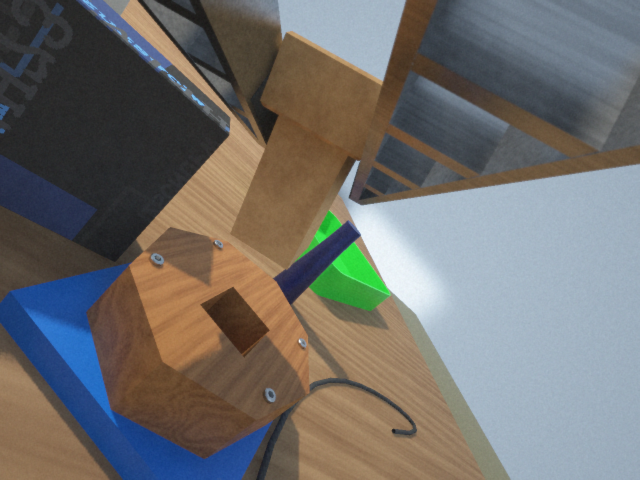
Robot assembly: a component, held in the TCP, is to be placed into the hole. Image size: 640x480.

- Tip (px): (272, 241)
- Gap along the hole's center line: 0.031 m
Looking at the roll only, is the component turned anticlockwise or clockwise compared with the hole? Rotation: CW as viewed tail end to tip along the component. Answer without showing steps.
Anticlockwise
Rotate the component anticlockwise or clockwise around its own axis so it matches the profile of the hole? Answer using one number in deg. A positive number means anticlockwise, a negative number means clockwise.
-4
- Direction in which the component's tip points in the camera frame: [-0.45, 0.79, 0.41]
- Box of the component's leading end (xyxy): [229, 217, 308, 269]
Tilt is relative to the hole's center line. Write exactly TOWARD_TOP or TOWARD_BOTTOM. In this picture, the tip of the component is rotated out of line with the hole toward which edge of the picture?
TOWARD_BOTTOM
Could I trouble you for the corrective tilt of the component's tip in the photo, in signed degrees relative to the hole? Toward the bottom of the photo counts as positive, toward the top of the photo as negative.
-18°
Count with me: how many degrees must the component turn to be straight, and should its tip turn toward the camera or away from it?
11 degrees, toward the camera.
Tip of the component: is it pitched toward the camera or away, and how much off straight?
Away, 11°
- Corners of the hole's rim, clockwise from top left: (199, 304), (233, 286), (269, 330), (244, 357)
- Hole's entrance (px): (238, 318)
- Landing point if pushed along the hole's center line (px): (219, 290)
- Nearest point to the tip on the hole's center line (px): (293, 269)
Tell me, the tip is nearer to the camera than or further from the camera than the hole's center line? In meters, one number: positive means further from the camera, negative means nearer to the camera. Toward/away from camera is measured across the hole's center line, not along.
+0.004
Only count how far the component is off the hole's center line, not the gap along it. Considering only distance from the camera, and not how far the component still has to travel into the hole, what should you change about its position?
Move it closer to the camera
